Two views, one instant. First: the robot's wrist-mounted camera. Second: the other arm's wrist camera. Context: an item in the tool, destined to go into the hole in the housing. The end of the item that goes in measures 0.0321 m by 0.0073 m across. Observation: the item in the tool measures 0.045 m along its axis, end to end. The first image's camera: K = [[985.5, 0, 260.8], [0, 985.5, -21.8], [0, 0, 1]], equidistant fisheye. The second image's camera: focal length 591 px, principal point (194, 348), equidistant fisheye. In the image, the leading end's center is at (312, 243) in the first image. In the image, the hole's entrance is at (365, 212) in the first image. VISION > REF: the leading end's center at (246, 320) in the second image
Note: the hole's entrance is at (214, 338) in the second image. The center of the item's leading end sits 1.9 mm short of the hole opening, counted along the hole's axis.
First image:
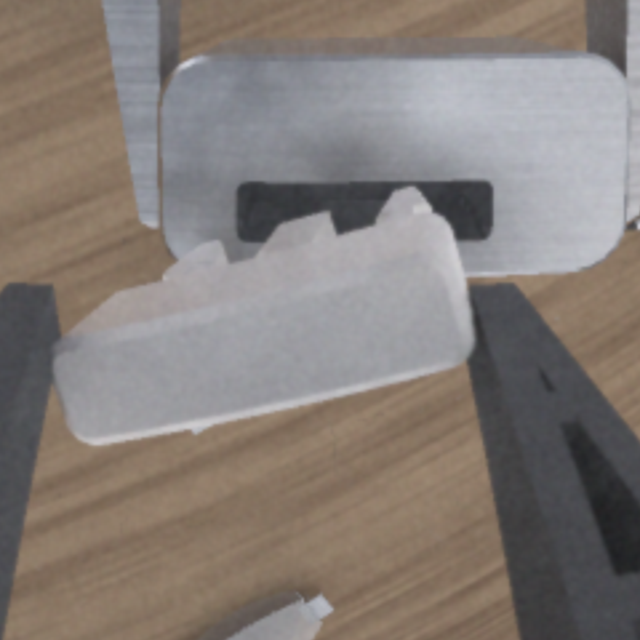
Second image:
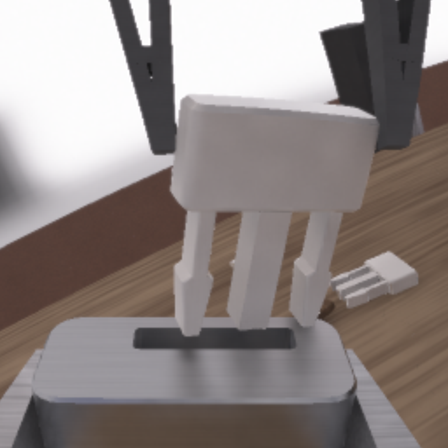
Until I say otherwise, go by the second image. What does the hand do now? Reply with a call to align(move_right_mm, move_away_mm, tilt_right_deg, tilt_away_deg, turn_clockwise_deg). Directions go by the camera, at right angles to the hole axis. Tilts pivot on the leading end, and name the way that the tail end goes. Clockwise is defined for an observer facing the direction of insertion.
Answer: align(-6.4, -4.1, -6, 2, 17)

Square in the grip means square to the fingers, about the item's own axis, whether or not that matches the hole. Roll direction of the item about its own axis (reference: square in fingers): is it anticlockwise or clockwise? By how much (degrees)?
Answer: 17° anticlockwise
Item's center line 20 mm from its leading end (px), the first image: (291, 284)
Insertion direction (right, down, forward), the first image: [0.06, 0.01, 1.00]
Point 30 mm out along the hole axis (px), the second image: (217, 197)
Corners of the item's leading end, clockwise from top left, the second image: (174, 316), (301, 307), (315, 325), (184, 336)
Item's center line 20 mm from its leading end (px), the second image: (263, 233)
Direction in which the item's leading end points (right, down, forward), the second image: [-0.11, 0.80, 0.58]
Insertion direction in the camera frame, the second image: [0.00, 0.83, 0.56]
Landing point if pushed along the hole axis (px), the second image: (246, 328)
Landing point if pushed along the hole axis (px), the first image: (312, 240)

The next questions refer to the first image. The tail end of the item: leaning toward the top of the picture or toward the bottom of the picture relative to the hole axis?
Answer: Up

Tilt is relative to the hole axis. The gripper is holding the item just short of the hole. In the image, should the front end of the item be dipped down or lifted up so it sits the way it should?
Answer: up

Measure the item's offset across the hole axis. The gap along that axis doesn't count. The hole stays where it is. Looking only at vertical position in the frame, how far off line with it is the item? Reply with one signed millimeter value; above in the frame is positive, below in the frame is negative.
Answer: -3.6 mm

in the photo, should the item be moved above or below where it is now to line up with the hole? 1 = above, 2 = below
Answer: 1
